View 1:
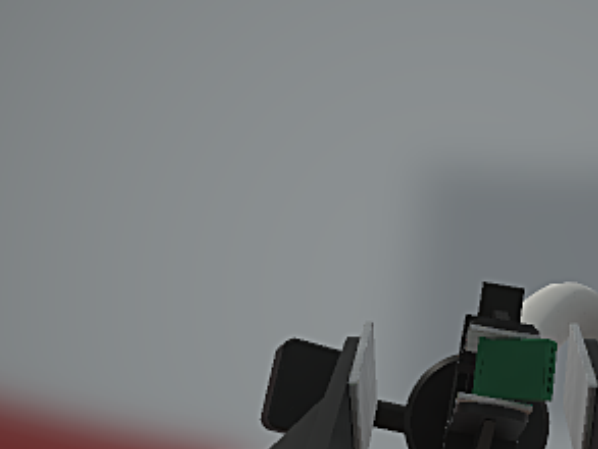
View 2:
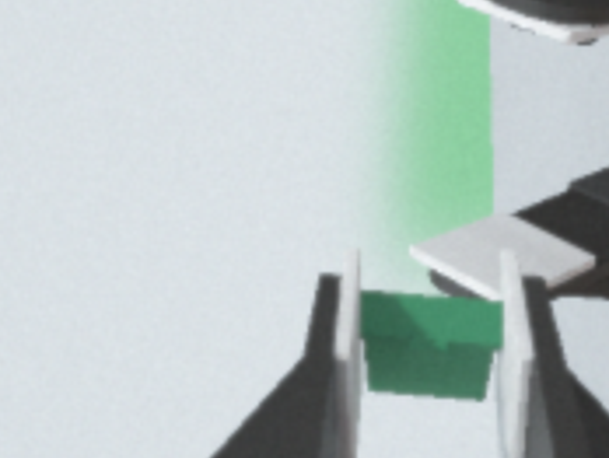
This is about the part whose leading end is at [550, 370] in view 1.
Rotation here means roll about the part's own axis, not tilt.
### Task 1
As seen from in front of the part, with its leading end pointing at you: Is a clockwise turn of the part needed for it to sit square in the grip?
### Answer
yes

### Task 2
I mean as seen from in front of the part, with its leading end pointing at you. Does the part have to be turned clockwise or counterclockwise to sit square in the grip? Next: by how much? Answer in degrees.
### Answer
clockwise, 5°
